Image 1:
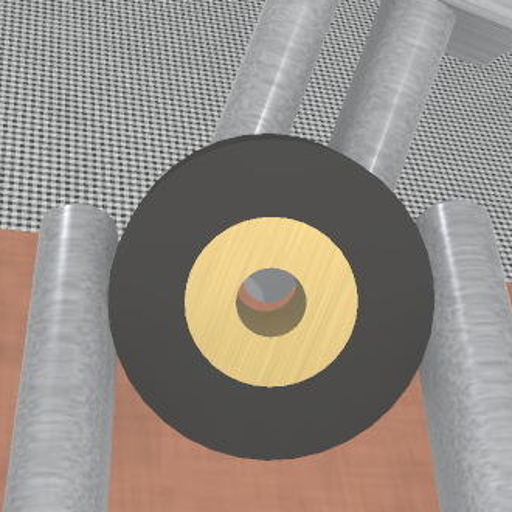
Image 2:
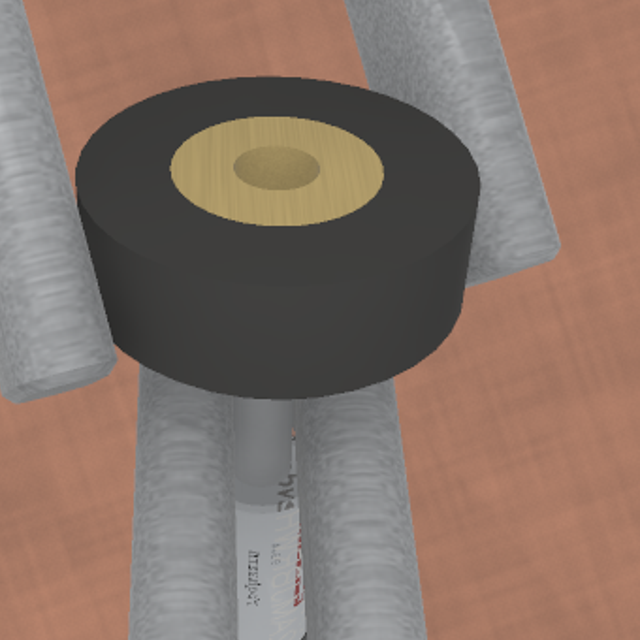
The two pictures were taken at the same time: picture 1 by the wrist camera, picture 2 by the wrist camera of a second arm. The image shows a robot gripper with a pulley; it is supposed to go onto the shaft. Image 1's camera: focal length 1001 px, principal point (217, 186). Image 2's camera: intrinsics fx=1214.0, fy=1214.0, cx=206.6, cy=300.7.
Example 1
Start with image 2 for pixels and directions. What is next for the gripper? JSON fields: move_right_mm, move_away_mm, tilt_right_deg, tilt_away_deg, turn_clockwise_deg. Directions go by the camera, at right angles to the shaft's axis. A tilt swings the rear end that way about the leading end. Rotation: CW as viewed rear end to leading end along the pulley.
{"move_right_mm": -0.5, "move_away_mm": -0.2, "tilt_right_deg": 0, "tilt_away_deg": 0, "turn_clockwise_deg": 0}
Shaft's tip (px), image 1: (268, 277)
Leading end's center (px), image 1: (265, 280)
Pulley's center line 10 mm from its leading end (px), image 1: (269, 296)
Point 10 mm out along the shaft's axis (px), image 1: (273, 292)
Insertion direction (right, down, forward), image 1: [0.00, -0.11, 0.99]
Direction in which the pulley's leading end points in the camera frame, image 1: [0.00, -0.11, 0.99]
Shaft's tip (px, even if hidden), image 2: (266, 296)
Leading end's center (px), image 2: (272, 279)
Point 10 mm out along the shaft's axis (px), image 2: (269, 217)
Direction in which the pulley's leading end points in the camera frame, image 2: [0.00, 0.80, 0.60]
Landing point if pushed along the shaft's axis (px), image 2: (271, 295)
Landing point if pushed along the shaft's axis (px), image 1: (264, 277)
